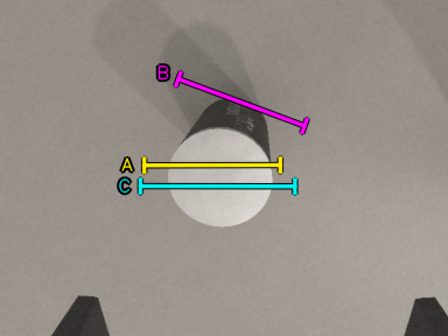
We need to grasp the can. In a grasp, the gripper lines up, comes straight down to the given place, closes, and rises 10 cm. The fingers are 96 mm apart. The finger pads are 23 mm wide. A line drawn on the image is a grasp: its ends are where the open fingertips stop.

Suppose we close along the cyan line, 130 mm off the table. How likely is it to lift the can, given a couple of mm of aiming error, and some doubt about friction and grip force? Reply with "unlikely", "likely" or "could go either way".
unlikely
